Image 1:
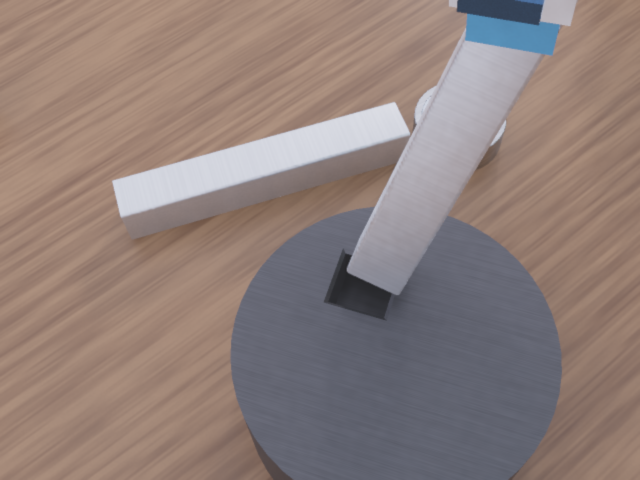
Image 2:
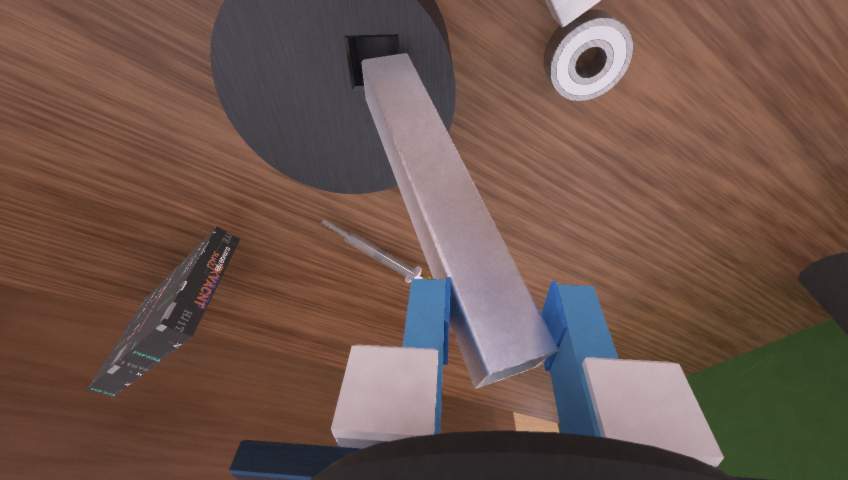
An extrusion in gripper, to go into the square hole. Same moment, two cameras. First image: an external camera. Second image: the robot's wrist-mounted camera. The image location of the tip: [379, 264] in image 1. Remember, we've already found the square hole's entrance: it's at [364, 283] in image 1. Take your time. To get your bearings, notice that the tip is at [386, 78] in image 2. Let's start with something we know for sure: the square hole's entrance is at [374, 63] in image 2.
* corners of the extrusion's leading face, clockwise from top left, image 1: [361, 234], [411, 258], [399, 296], [345, 271]
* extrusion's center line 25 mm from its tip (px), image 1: [406, 216]
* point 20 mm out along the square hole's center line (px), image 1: [365, 256]
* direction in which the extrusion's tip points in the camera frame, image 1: [-0.29, 0.65, 0.70]
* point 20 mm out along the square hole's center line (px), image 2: [369, 82]
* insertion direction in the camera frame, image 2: [0.00, -0.71, 0.70]
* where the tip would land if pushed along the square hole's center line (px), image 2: [387, 72]
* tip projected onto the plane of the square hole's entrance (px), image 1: [378, 273]
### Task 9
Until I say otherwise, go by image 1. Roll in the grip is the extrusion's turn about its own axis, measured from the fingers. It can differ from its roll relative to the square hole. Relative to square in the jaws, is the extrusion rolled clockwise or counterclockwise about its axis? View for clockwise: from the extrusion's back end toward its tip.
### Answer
clockwise
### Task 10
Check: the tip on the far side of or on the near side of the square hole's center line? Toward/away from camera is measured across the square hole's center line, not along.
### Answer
far side
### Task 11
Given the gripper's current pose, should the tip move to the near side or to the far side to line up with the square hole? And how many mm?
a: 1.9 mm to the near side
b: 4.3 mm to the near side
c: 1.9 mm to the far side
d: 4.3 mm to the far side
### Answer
b
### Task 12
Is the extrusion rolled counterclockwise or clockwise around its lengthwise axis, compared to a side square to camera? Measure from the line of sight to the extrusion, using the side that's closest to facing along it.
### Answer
counterclockwise
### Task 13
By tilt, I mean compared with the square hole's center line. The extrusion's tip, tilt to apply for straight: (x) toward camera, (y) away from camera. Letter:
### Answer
y
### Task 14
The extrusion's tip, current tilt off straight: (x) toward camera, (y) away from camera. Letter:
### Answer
x
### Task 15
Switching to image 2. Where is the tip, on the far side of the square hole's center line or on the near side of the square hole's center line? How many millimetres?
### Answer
1.9 mm to the far side
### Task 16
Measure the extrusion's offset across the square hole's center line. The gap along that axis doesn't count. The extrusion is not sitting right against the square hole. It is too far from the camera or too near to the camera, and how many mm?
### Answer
Too far from the camera, by 1.9 mm.
